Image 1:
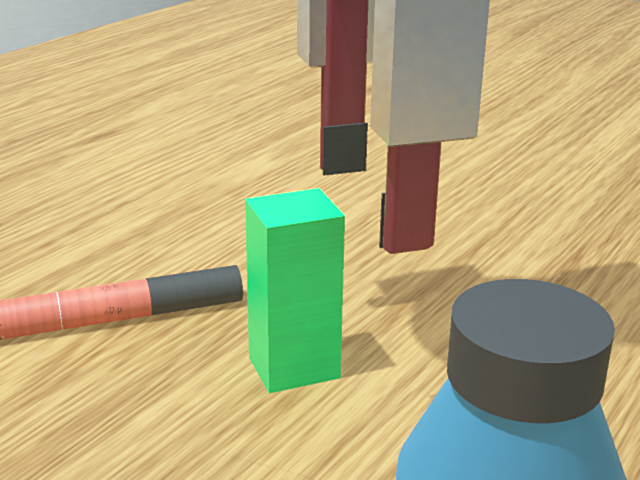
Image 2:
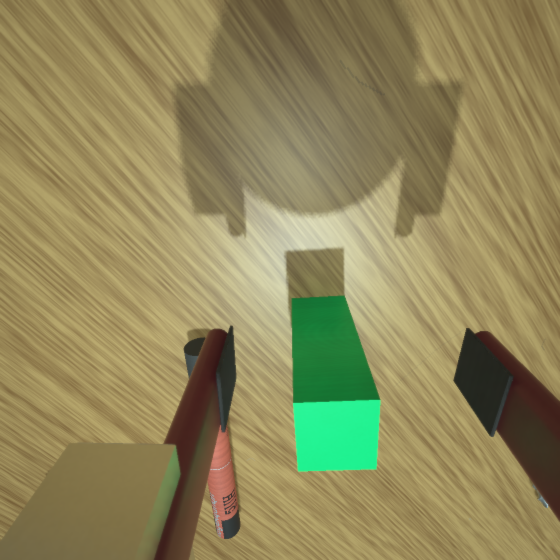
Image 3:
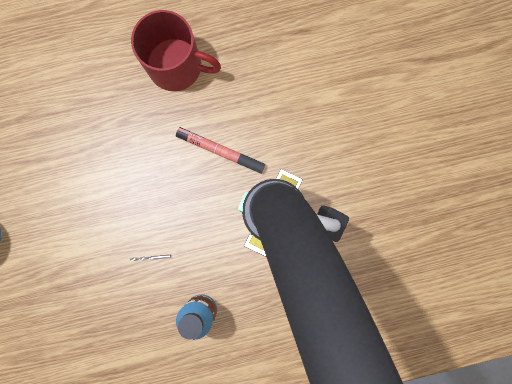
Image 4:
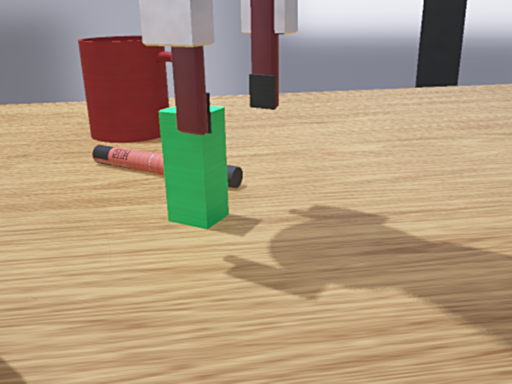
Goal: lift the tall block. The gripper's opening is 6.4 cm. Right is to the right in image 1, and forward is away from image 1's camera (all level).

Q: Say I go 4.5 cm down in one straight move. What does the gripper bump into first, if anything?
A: Nothing
